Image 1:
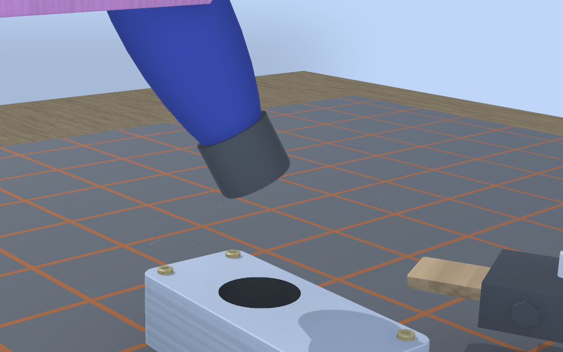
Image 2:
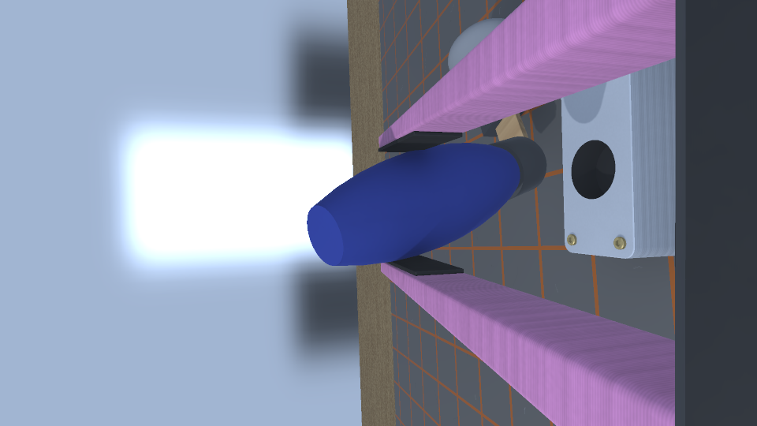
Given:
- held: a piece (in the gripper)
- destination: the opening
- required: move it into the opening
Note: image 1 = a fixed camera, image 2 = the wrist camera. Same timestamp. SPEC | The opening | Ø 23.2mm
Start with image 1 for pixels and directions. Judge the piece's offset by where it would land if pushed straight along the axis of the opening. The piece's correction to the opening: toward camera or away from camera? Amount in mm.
Away from camera, 3.1 mm.
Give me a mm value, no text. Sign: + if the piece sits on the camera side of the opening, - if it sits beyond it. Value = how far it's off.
3.1
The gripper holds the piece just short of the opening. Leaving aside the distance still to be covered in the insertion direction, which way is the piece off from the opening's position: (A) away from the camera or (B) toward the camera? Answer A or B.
B
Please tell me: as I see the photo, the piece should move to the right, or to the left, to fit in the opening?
To the right
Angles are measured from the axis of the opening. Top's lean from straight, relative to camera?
2° toward the camera.
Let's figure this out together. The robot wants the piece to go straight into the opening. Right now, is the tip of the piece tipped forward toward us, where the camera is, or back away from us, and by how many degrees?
Back away from us, 2 degrees.
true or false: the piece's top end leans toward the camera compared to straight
true
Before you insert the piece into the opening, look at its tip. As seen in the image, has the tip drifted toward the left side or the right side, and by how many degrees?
The right side, 27 degrees
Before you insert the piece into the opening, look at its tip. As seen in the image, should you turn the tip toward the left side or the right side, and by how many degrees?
The left side, 27 degrees
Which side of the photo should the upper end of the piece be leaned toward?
The right.
